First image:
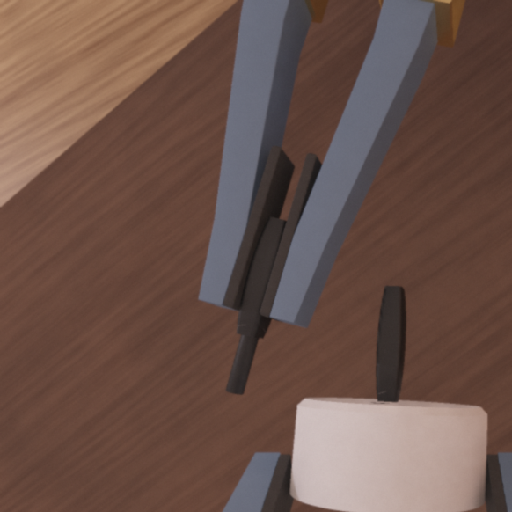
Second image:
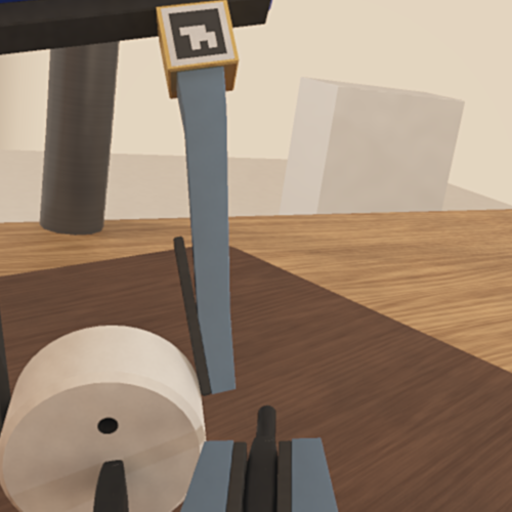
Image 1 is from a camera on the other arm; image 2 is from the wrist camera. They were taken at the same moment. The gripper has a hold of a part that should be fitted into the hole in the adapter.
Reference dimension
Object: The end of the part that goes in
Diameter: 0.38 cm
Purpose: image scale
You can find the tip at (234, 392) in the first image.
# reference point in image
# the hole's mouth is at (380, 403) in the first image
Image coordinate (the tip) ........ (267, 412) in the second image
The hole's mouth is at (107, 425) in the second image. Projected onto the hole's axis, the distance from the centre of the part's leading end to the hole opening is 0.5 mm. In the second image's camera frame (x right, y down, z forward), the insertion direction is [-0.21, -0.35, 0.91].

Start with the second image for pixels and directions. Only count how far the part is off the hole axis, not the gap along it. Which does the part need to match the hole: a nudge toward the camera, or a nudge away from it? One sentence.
It needs a nudge toward the camera.

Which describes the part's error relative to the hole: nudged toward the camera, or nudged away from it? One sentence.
It's nudged away from the camera.

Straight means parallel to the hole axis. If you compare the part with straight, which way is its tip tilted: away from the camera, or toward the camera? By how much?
Away from the camera, 3 degrees

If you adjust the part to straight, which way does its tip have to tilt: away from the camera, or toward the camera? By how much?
Toward the camera, 3 degrees

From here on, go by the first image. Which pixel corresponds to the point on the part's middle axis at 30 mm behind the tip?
(272, 254)

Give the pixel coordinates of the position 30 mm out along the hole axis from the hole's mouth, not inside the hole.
(389, 257)

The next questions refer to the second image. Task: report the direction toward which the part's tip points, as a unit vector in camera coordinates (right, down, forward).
[-0.02, -0.31, 0.95]

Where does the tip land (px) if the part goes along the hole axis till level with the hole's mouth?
(266, 411)

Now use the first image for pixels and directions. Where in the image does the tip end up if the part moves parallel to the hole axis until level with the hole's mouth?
(234, 394)

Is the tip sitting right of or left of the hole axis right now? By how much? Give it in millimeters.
Left, 30 mm

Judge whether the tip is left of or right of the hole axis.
Left
